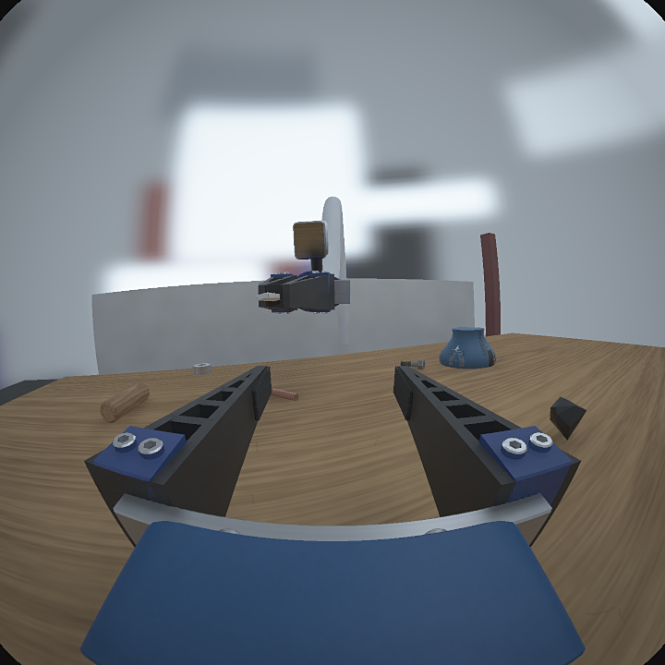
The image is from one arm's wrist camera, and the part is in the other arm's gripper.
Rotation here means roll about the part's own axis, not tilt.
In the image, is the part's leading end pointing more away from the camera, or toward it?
Toward
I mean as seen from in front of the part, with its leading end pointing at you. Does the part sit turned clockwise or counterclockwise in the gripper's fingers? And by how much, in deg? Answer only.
Counterclockwise, 11°
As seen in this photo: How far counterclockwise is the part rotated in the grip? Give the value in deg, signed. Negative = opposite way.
11
